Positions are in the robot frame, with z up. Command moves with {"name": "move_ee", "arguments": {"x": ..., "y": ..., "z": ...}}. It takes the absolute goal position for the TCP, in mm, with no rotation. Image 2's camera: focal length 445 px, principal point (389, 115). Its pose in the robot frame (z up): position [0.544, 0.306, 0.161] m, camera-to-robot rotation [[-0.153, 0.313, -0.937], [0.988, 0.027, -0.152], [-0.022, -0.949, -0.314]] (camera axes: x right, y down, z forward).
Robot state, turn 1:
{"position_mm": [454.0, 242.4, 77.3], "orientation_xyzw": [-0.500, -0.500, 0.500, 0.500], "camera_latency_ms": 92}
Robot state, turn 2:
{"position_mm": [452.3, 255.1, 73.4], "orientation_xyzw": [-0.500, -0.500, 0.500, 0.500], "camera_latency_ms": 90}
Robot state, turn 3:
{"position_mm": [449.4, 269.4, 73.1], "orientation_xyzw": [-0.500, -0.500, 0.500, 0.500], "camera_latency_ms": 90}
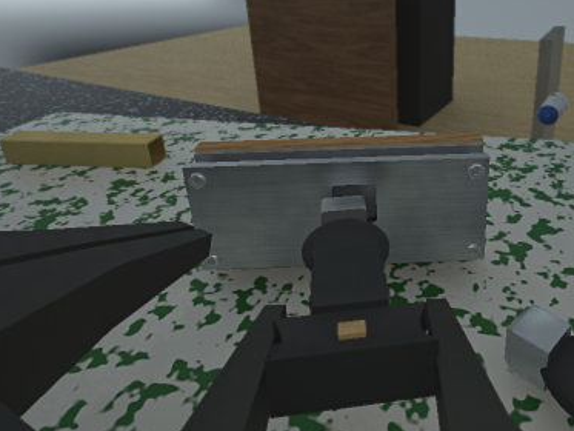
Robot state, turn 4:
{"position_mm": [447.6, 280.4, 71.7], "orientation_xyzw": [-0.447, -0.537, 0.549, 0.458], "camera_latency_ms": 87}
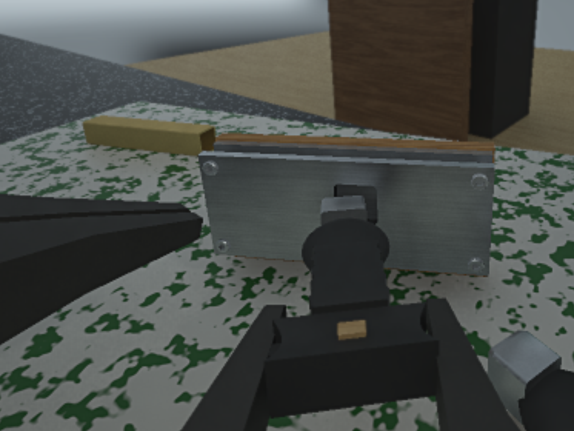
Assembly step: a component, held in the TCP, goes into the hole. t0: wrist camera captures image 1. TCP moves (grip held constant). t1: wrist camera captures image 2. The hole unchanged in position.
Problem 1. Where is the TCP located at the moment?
[447.6, 280.4, 71.7]
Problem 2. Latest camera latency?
87 ms
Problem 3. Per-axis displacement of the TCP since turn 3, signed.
[-1.8, 11.0, -1.4]
